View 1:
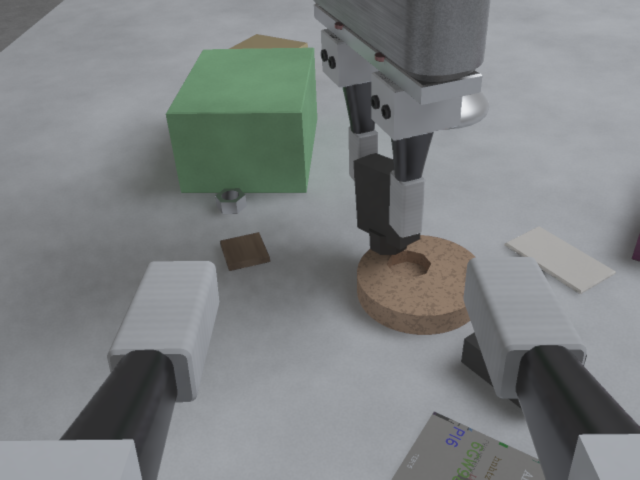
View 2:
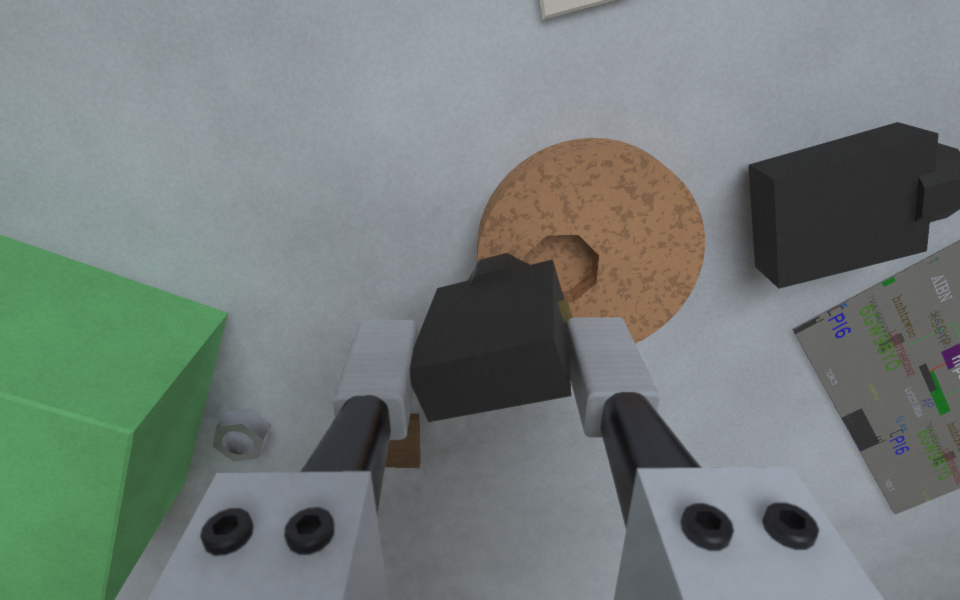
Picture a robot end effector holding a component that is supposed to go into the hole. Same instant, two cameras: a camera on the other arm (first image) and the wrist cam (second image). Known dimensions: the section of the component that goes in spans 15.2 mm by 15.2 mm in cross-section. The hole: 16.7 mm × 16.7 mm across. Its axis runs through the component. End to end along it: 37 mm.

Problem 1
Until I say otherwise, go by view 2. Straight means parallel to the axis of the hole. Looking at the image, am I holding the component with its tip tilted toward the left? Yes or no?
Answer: No
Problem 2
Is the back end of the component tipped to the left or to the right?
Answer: left
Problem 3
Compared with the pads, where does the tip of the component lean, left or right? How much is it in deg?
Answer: right, 7 degrees
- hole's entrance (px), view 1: (408,263)
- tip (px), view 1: (388,245)
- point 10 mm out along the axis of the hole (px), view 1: (410,244)
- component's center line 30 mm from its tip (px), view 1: (386,180)
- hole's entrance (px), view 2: (560,270)
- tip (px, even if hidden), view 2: (503,284)
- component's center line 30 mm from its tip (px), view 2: (490,360)
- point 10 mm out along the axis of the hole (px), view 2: (567,290)
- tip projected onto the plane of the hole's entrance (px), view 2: (503,282)
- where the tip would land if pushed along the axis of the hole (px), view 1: (388,248)
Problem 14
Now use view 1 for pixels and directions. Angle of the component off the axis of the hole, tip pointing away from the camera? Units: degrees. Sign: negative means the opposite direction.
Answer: -6
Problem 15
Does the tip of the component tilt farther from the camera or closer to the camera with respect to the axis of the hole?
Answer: closer
